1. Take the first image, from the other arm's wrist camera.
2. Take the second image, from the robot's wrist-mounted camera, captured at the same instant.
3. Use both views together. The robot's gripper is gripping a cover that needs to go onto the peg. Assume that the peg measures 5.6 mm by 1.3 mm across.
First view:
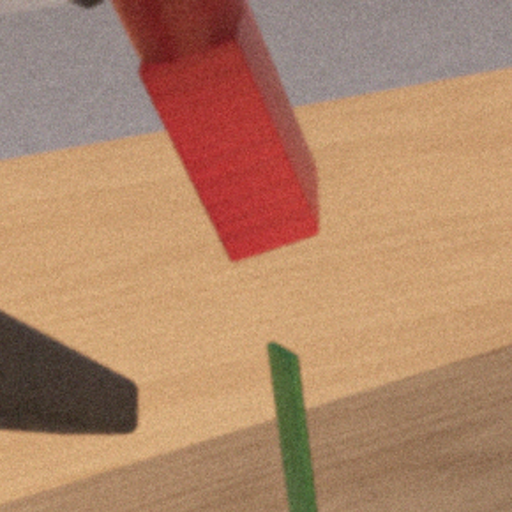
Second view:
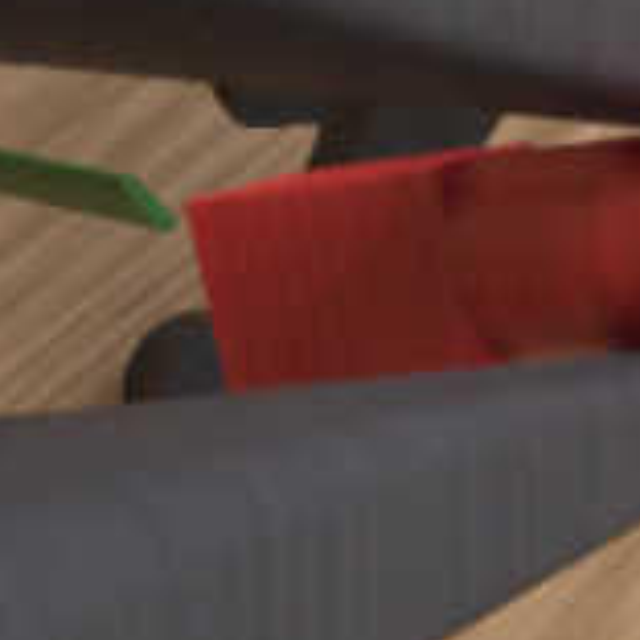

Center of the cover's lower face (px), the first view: [275, 215]
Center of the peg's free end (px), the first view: [282, 350]
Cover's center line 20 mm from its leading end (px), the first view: [199, 46]
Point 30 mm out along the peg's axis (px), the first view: [247, 76]
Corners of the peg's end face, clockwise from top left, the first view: [264, 344], [273, 340], [301, 356], [291, 360]
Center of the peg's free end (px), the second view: [150, 204]
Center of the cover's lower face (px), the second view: [257, 287]
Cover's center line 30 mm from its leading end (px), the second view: [608, 248]
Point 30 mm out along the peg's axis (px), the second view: [400, 259]
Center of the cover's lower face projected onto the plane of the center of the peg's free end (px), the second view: [147, 260]
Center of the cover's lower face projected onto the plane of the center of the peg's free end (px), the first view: [290, 333]
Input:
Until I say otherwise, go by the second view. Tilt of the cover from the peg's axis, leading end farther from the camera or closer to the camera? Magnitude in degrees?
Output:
Closer, 10°
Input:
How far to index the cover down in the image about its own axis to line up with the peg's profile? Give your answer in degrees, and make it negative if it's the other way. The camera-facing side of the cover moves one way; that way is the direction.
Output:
36
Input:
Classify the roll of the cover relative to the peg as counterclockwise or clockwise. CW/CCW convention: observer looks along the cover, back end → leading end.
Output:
Clockwise
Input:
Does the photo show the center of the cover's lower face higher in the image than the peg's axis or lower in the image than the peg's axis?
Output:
Lower
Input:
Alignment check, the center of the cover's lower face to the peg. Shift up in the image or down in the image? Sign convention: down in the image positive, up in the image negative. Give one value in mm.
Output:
-4
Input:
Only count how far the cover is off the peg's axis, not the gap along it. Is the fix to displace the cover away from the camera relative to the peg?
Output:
No
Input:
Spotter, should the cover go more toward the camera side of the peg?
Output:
Yes
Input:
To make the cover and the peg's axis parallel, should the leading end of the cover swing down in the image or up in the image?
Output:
Up
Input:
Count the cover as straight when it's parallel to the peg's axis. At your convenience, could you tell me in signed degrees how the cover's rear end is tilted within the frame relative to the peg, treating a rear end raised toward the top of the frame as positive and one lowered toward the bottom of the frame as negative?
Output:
+15°
